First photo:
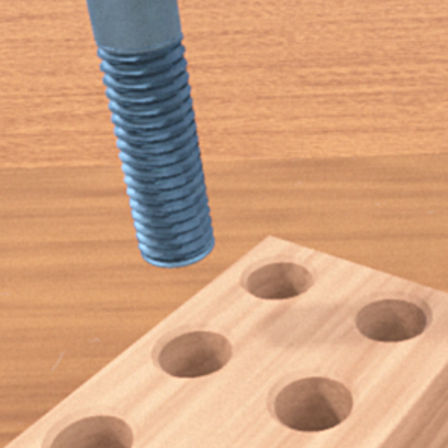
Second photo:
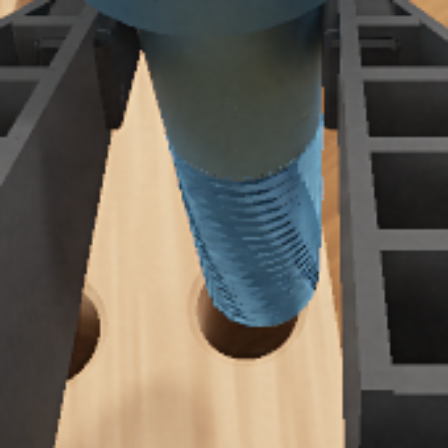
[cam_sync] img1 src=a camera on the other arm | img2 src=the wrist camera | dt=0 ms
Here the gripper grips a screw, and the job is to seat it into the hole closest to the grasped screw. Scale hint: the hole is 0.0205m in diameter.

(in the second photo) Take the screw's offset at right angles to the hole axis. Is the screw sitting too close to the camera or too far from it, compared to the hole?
Too close
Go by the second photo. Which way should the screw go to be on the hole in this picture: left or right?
left
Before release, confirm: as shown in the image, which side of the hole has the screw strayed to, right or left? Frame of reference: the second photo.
Right
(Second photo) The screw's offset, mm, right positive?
4 mm
